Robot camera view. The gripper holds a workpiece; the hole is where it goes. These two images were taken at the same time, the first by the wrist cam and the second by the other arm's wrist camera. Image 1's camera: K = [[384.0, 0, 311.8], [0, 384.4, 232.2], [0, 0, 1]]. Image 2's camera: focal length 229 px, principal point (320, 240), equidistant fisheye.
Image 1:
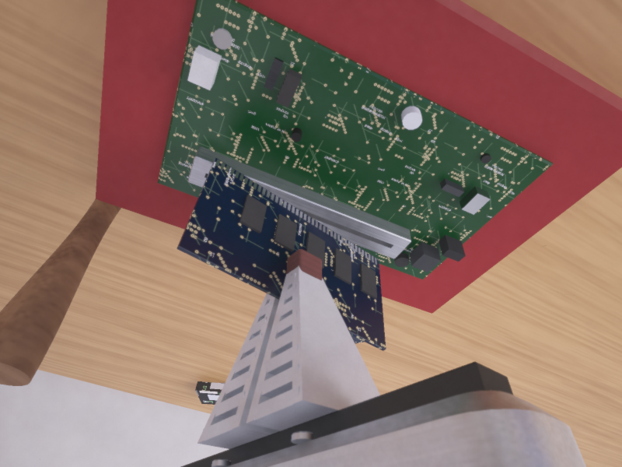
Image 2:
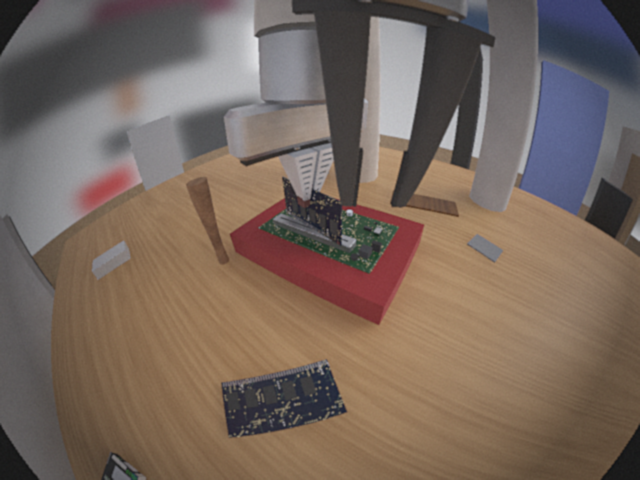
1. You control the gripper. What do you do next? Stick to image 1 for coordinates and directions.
Turn the workpiece 13.7 deg counterclockwise, as seen from its tail end. Then guide it straight in.
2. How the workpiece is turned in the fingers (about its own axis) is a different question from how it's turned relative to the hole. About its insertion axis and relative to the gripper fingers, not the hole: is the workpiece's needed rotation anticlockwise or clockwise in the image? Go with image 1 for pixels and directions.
clockwise
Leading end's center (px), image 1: (305, 214)
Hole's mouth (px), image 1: (305, 213)
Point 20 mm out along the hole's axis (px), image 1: (301, 249)
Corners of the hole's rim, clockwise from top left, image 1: (209, 174), (391, 244), (388, 247), (207, 178)
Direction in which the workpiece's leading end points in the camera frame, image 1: [0.06, -0.71, 0.71]
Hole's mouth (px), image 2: (311, 228)
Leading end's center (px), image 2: (311, 227)
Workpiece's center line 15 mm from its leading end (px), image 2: (310, 214)
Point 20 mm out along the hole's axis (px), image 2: (309, 211)
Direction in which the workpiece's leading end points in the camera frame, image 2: [0.04, 0.79, 0.61]
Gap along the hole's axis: 0.9 mm
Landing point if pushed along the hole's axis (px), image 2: (311, 228)
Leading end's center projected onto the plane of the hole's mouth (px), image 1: (305, 213)
